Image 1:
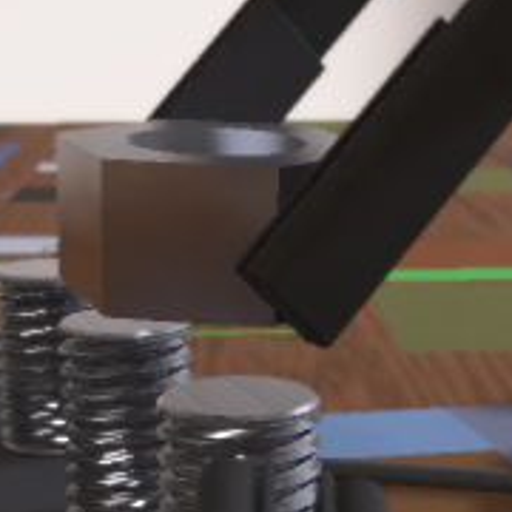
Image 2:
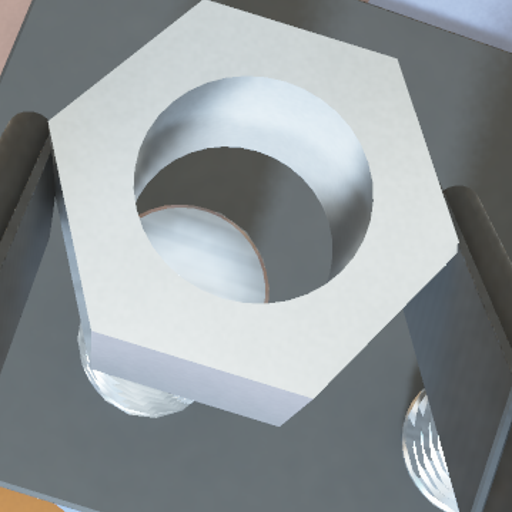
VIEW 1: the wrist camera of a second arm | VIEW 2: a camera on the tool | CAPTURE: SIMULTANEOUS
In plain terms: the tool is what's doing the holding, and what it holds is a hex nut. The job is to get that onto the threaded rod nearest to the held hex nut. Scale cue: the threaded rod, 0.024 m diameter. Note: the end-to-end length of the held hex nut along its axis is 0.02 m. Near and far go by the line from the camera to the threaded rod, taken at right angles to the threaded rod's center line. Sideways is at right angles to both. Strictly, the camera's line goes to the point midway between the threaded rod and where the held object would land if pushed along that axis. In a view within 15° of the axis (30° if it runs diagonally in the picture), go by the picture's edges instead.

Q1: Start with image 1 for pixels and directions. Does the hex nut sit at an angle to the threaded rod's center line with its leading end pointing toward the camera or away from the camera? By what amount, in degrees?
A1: Away, 3°

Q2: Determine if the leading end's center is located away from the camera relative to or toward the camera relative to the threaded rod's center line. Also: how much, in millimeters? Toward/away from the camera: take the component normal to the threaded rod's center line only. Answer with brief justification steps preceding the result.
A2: Image 1: leading end at [213, 288], threaded rod at [238, 395]
Image 2: leading end at [230, 242], threaded rod at [184, 286]
Let g be the gap along the axis, d the offset away from image 1's camera, and s the offset to the right in image 1
s ≈ -3.4 mm
In image 1 it looks 15.0 mm out along the axis: 0.97 g + 0.26 d = 15.0
In image 2 it looks 2.1 mm across the axis (right is positive): 0.99 d - 0.13 s = 2.1
Solving: g = 15.0 mm, d = 1.7 mm
Answer: Away, 1.7 mm
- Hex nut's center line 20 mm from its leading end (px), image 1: [215, 143]
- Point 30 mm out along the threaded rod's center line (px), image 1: [236, 182]
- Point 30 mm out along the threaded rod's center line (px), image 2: [225, 216]
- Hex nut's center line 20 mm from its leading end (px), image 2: [254, 186]
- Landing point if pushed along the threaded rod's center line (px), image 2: [209, 274]
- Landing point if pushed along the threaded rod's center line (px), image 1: [214, 392]
